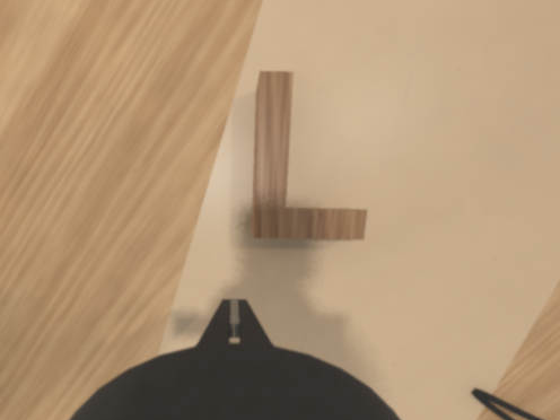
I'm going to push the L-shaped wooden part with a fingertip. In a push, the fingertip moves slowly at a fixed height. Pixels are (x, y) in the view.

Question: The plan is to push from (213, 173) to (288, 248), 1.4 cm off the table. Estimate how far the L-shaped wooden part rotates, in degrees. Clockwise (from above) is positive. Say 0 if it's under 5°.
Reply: -24
